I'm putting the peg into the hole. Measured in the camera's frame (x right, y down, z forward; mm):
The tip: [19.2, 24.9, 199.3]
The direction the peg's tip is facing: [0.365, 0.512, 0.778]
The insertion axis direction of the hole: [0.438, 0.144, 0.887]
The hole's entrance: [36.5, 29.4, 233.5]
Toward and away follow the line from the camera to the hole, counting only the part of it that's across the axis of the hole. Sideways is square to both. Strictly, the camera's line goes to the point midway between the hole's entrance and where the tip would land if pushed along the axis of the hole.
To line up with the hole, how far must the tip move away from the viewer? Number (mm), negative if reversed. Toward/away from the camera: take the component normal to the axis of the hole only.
-0.3
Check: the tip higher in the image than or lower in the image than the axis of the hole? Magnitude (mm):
1.1 mm lower
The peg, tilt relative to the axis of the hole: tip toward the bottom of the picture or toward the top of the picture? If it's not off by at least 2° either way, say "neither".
down
